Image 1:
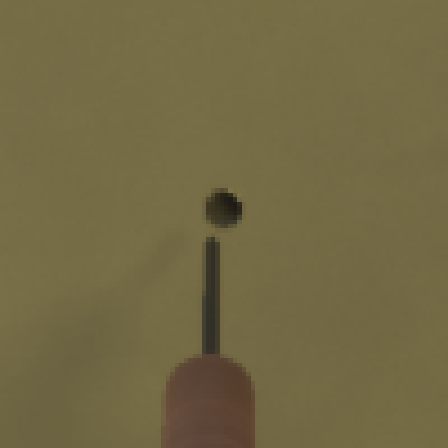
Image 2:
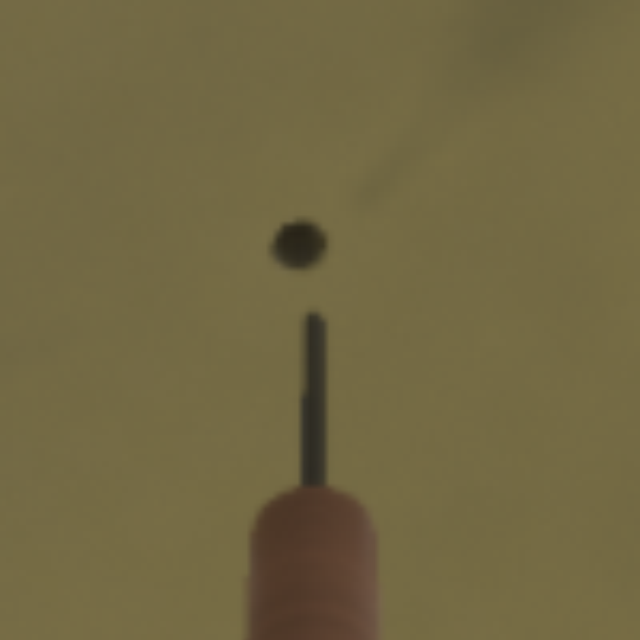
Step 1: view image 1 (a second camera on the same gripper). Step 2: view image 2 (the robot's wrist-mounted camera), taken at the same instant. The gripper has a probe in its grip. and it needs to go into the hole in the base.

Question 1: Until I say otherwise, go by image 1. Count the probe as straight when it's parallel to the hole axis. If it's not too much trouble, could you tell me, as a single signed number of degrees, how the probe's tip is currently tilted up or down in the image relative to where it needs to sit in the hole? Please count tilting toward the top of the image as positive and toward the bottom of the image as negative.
+6°

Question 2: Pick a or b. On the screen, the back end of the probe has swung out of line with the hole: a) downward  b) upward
a

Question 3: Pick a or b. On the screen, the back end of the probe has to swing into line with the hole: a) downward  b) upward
b

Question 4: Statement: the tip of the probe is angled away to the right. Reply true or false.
false
